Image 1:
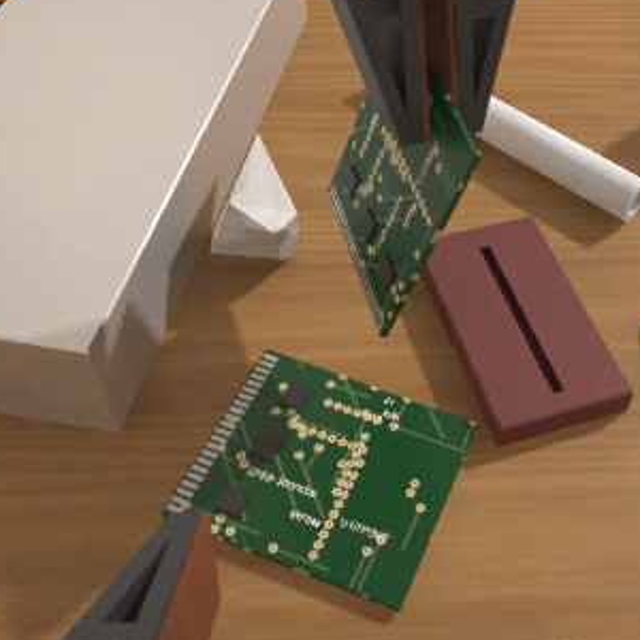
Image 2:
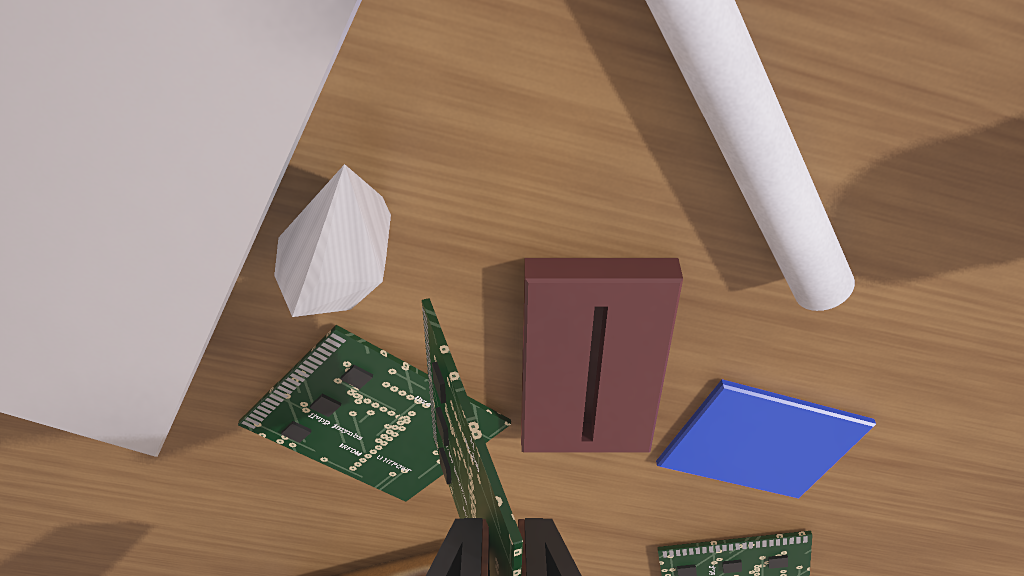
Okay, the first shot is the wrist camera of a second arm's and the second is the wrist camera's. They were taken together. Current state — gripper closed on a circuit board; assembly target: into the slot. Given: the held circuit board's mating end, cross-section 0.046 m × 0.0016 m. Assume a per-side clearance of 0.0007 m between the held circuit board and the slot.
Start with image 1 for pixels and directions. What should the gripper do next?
Tilt the circuit board's back end 18° left and 5° to the near side, pivoting on its leading end. Shift the circuit board 40 mm right and 2 mm to the near side. Then guide it straight in.
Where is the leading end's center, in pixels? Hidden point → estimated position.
(355, 260)
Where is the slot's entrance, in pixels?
(519, 314)
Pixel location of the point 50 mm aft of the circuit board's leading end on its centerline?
(431, 93)
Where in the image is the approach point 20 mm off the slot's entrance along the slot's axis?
(528, 260)
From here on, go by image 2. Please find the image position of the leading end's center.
(431, 374)
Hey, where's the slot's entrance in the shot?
(593, 379)
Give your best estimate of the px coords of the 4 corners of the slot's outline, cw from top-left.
(594, 306), (608, 306), (592, 441), (581, 441)
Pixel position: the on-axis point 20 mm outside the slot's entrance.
(600, 448)
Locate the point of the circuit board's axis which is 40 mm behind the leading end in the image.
(490, 539)
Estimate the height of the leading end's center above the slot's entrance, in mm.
14 mm
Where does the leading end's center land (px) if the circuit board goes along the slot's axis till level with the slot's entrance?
(435, 328)
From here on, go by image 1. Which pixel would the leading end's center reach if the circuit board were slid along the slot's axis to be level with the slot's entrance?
(356, 297)
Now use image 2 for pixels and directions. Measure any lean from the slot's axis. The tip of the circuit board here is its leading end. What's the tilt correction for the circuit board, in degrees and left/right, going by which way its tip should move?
19° right
